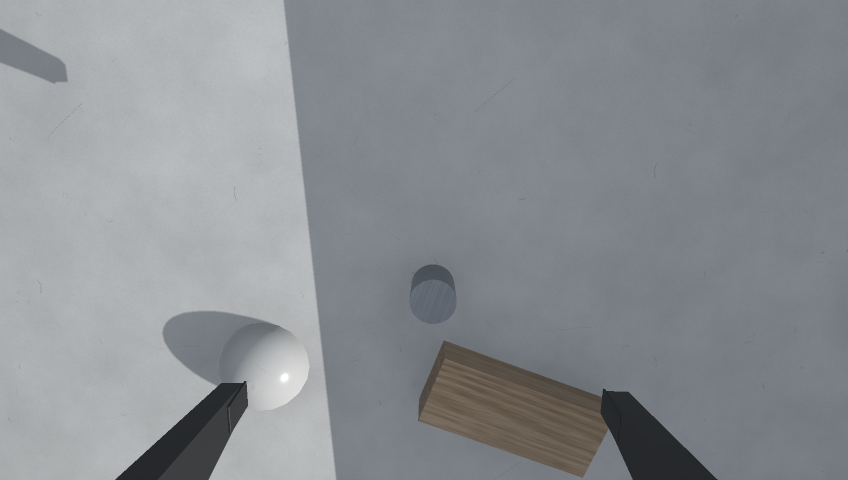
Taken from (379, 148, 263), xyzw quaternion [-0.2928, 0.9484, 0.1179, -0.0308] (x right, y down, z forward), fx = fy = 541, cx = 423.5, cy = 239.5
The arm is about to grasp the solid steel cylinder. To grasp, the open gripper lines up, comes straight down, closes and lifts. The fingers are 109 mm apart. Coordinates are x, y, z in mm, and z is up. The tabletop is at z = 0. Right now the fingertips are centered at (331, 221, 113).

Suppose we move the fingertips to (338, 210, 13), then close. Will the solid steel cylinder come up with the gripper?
No.

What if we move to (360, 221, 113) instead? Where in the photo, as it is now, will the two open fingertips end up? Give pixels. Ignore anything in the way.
(165, 344) and (526, 352)

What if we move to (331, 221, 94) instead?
(265, 364) and (584, 371)

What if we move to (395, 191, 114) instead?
(101, 197) and (491, 204)

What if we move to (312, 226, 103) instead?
(301, 416) and (629, 423)

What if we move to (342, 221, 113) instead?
(215, 374) and (572, 382)

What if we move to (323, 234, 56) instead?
(293, 355) and (555, 361)

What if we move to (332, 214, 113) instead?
(257, 373) and (614, 380)
